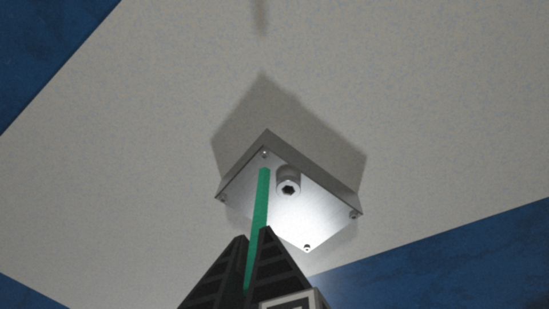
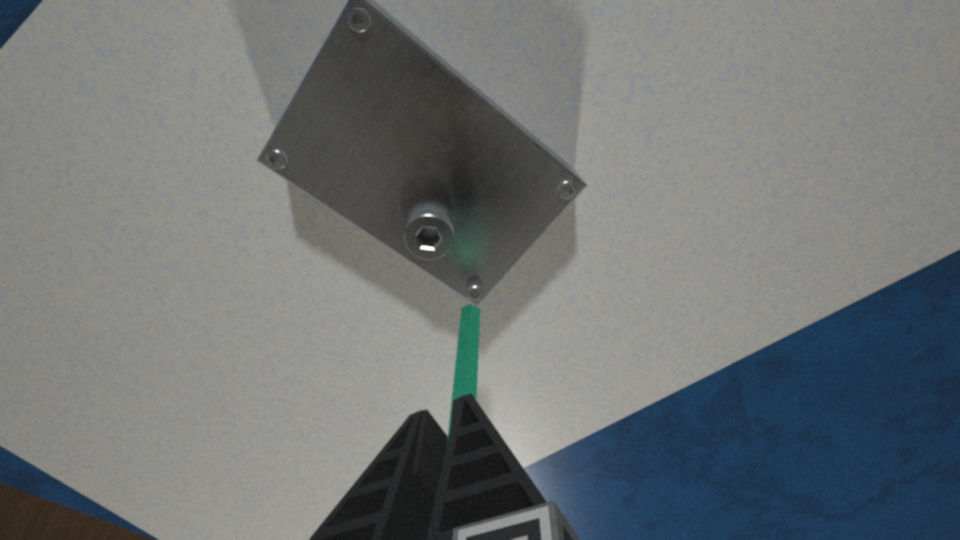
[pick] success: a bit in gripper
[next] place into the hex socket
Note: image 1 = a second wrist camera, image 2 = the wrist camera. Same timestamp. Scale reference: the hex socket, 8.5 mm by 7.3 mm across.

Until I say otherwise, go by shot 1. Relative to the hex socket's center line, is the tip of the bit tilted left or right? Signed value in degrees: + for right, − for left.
-2.4
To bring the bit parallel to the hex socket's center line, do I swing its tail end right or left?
Left
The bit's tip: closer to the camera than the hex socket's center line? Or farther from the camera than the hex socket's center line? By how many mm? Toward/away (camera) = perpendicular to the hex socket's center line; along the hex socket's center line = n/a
22.9 mm closer
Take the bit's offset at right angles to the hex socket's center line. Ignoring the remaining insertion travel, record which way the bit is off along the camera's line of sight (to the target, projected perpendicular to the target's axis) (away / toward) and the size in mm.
Toward, 22.9 mm
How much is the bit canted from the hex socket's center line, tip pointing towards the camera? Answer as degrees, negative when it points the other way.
-3.3
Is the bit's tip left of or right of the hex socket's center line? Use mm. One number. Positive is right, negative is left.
-16.5
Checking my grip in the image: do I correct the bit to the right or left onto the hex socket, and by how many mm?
Right, 16.5 mm
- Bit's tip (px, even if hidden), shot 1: (264, 171)
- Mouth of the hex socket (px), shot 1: (288, 190)
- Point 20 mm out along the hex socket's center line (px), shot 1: (287, 211)
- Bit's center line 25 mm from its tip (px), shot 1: (262, 197)
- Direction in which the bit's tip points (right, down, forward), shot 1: [0.03, -0.50, 0.87]
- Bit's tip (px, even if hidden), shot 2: (470, 312)
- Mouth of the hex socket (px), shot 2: (428, 238)
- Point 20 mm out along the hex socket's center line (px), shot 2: (423, 262)
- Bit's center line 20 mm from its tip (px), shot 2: (468, 348)
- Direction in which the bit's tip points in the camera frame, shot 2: [0.03, -0.50, 0.87]
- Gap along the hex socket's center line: 11.2 mm
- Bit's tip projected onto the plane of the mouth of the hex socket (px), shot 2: (470, 296)
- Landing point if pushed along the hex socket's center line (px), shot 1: (266, 161)
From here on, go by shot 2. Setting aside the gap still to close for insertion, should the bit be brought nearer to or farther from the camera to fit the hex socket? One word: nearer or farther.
nearer
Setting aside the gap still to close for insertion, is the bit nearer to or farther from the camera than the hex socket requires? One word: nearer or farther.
farther
